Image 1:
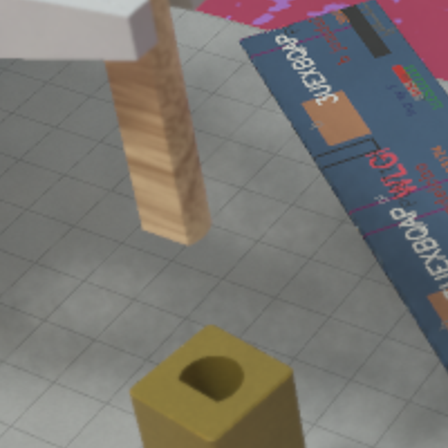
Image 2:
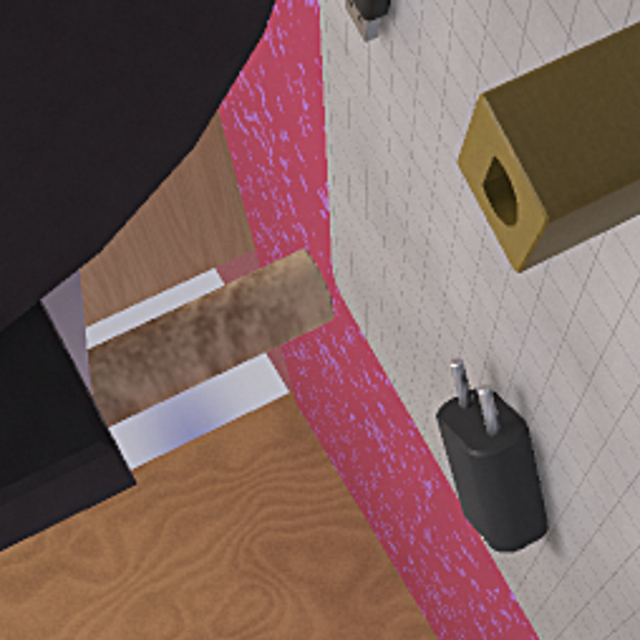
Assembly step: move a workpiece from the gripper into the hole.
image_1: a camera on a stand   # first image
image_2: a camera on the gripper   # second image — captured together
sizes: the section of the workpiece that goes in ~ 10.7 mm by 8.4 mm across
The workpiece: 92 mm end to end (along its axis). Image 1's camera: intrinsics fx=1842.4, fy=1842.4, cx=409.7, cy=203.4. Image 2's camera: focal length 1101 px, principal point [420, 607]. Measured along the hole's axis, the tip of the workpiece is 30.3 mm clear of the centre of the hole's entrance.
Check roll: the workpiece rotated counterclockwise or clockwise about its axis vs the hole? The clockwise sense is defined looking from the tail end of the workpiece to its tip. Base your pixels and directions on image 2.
counterclockwise

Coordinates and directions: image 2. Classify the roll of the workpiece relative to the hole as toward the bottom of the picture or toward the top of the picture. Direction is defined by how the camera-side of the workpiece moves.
up

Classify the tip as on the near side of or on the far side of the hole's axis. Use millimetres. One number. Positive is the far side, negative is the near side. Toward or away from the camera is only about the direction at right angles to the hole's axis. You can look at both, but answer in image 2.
-3

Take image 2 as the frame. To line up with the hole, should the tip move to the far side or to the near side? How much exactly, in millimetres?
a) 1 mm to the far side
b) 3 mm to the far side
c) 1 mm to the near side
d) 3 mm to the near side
b

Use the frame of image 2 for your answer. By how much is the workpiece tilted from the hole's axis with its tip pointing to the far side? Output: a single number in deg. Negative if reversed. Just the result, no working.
0

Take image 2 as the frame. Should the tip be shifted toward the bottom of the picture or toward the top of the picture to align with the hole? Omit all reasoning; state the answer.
up

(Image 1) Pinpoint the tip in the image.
[177, 227]

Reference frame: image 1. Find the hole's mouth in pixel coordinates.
[210, 379]

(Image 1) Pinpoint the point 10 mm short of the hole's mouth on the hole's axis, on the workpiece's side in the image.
[201, 335]

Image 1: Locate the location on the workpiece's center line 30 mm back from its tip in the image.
[143, 69]

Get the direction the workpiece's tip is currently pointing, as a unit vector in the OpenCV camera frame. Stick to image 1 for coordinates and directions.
[0.08, 0.76, 0.64]

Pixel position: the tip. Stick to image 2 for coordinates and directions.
[317, 282]

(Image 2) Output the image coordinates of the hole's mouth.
[498, 189]

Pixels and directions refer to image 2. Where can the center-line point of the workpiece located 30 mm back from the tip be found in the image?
[116, 377]

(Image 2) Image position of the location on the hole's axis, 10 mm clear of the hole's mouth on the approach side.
[437, 218]

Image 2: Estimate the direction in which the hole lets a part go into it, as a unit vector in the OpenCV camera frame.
[0.87, -0.46, 0.15]

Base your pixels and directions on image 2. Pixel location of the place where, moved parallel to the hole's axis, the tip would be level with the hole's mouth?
[508, 192]

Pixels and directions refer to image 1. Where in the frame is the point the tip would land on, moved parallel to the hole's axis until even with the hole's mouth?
[206, 366]
